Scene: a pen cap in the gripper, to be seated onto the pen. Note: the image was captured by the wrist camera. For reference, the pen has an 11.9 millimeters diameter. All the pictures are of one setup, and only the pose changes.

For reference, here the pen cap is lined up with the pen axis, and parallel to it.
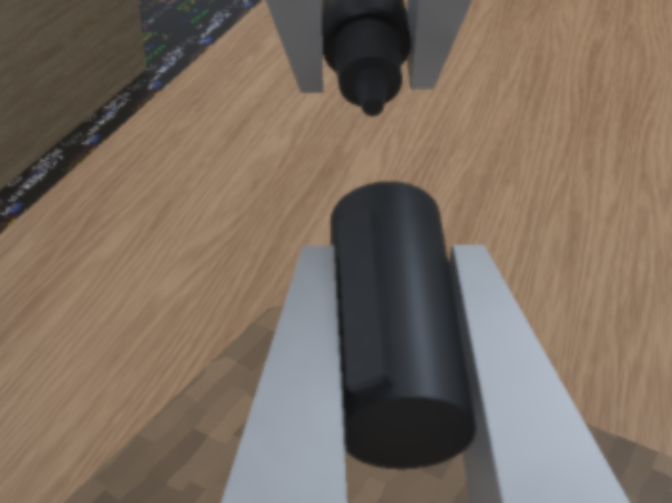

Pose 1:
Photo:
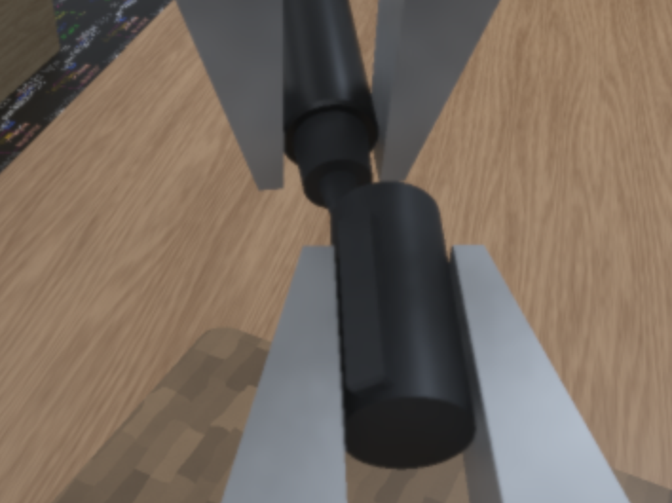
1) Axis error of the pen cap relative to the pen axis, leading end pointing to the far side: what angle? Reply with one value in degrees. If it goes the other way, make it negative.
3
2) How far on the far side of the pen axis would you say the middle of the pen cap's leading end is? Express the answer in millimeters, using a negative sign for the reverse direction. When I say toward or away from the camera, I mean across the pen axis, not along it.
-1.0

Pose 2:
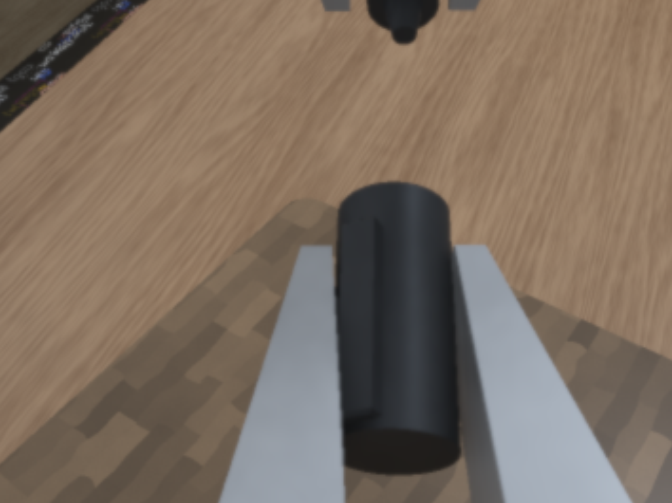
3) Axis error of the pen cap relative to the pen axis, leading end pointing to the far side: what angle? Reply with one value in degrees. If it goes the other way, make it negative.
-2
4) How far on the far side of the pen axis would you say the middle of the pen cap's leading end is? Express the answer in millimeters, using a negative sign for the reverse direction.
13.1
